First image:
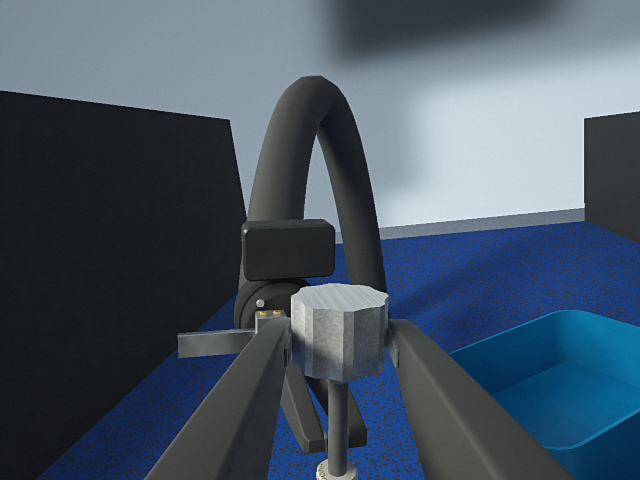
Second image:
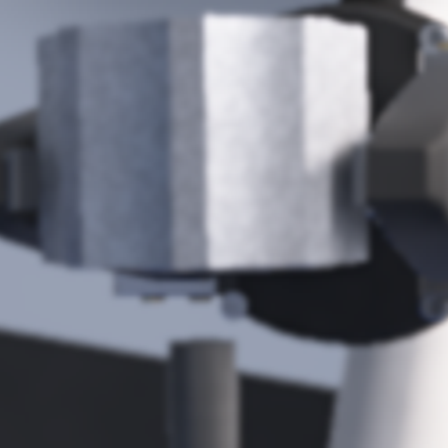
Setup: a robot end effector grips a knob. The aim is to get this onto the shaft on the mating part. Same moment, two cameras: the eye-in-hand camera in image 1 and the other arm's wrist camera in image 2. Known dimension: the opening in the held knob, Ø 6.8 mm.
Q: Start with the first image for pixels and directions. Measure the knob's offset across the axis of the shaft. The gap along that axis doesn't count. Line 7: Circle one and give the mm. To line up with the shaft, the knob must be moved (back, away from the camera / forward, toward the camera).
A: Back, away from the camera, 1.3 mm

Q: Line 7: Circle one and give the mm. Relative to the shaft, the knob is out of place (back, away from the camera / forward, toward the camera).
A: Forward, toward the camera, 1.3 mm
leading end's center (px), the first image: [339, 359]
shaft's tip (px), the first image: [338, 379]
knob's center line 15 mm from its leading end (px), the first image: [339, 314]
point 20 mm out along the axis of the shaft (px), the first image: [339, 321]
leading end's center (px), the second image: [202, 261]
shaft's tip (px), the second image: [201, 341]
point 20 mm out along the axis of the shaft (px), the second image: [199, 129]
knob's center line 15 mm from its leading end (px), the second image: [200, 102]
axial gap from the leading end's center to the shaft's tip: 7.6 mm
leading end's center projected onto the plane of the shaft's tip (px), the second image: [203, 340]
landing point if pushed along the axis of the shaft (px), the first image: [338, 381]
